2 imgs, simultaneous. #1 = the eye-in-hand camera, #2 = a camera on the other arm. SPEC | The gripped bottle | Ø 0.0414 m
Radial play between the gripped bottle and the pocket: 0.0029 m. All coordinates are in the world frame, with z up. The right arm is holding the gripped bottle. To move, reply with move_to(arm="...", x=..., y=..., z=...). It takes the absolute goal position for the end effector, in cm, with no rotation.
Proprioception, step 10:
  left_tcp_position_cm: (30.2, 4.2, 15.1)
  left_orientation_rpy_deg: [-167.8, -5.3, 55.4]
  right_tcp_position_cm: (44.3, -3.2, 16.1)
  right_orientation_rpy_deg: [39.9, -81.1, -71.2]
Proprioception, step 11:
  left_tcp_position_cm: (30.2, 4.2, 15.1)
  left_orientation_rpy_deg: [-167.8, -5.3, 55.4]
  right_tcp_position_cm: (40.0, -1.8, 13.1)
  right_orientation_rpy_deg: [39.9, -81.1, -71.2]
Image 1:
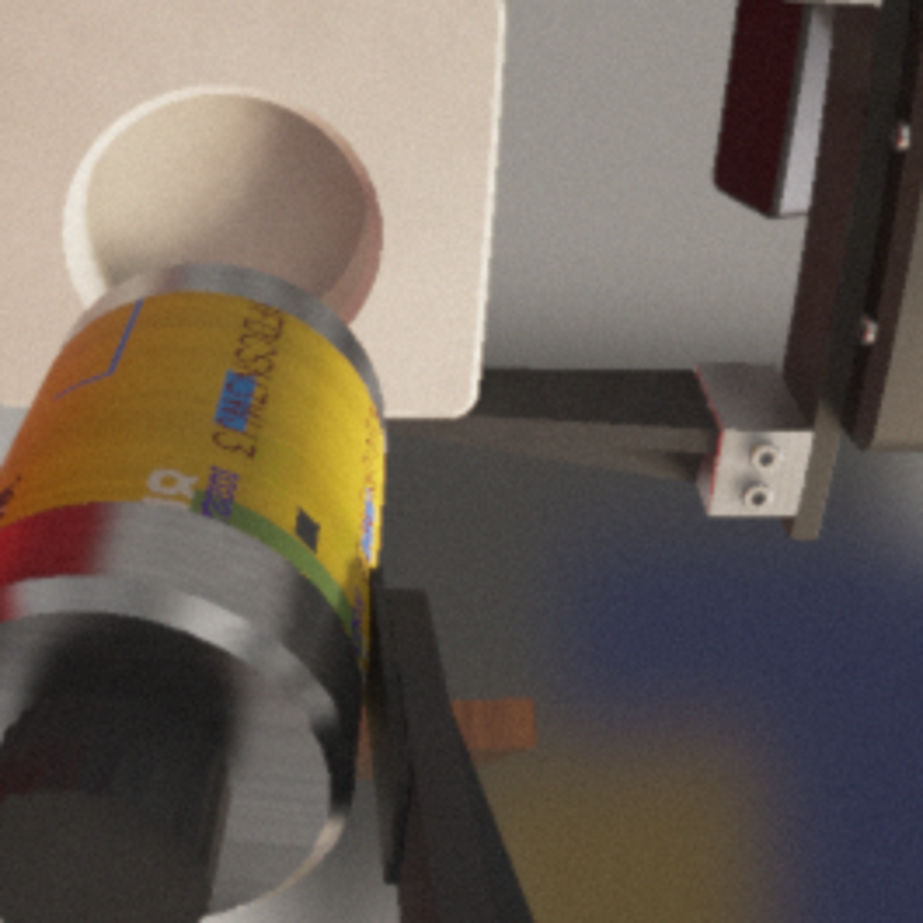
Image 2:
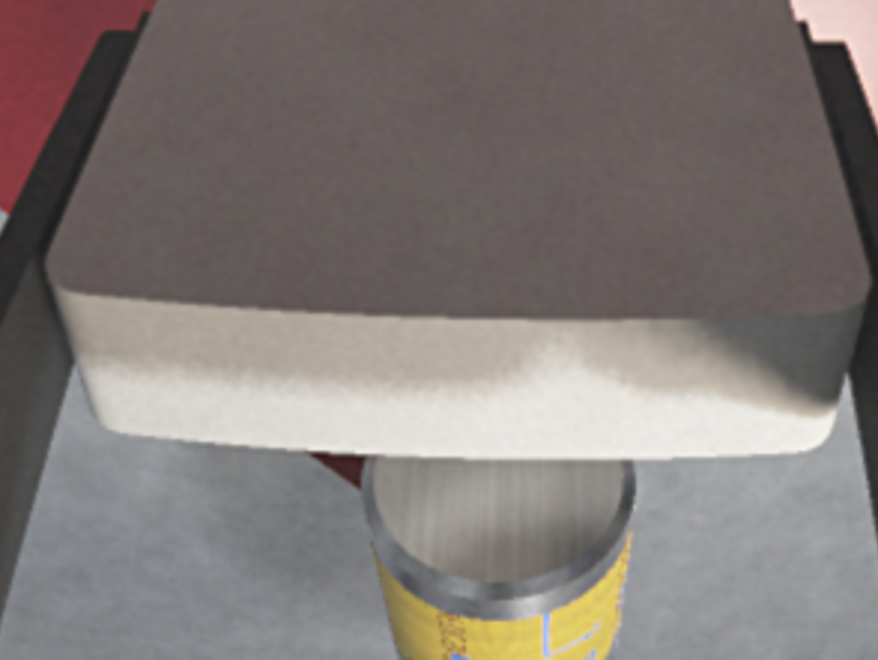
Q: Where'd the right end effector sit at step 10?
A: (44.3, -3.2, 16.1)

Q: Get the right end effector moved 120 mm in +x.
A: move_to(arm="right", x=52.0, y=-1.8, z=13.1)
